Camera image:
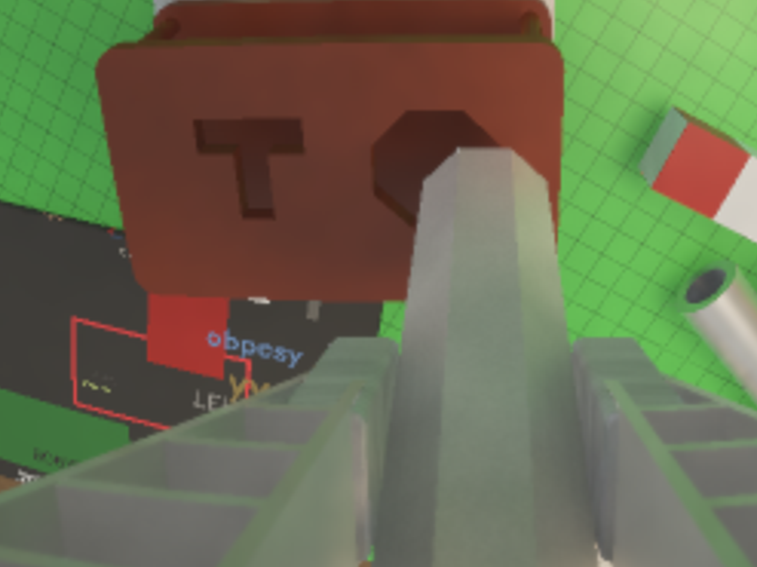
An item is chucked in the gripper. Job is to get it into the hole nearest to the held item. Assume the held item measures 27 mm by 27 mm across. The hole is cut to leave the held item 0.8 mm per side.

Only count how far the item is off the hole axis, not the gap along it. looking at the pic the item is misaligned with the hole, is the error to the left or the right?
to the right
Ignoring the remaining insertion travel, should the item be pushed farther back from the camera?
No.
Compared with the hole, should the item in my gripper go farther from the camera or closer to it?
It should go closer to the camera.
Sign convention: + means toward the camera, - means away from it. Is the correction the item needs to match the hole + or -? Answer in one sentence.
The correction is +.
